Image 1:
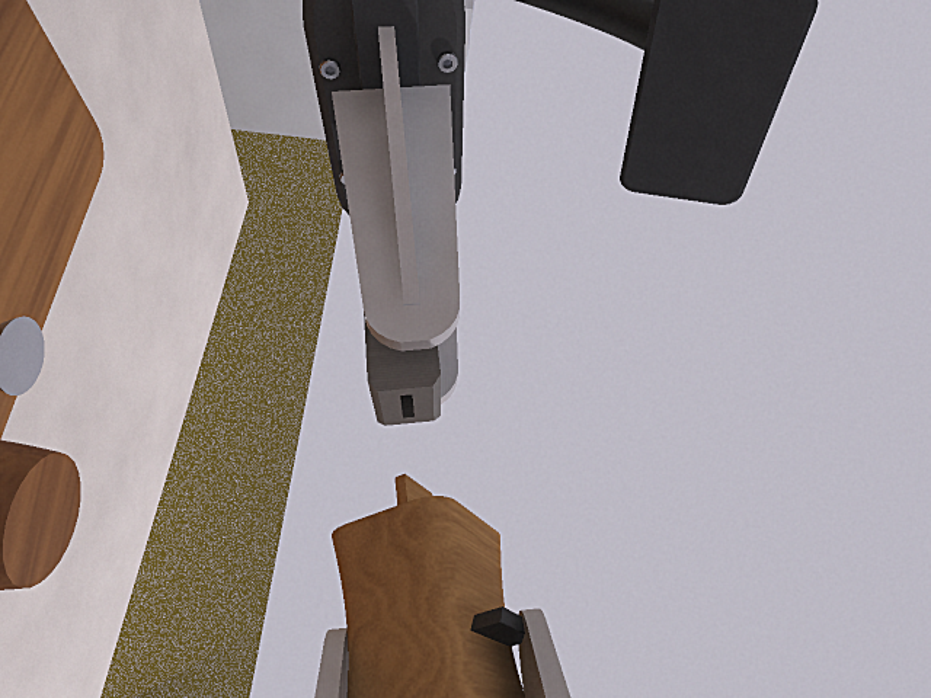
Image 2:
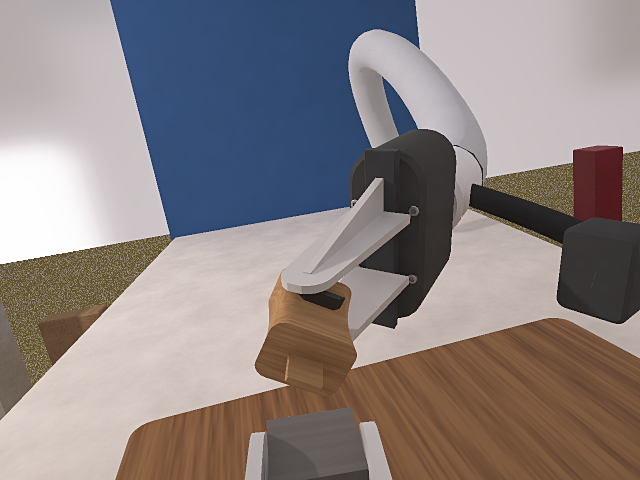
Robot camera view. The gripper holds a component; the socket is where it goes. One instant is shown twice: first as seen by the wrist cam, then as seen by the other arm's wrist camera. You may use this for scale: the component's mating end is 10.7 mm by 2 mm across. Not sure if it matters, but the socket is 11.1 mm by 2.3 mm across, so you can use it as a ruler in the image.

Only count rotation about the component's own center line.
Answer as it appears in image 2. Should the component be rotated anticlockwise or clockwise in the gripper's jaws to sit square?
Anticlockwise
